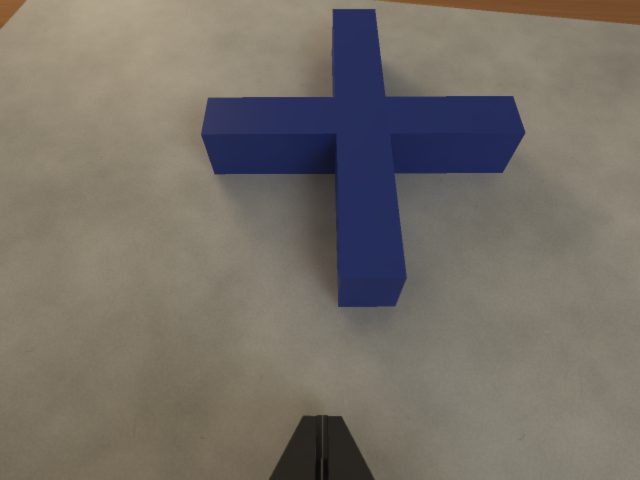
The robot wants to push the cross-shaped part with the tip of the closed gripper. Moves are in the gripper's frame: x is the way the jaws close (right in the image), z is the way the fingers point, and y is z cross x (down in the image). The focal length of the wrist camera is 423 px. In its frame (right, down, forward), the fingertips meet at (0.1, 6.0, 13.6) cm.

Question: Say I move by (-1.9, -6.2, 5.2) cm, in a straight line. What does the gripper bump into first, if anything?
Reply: Nothing

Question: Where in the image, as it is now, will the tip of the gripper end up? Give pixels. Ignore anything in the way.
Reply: (273, 199)

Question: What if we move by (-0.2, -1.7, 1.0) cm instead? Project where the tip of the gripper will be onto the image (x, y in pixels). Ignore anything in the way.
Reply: (315, 362)

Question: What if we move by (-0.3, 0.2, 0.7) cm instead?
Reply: (312, 414)
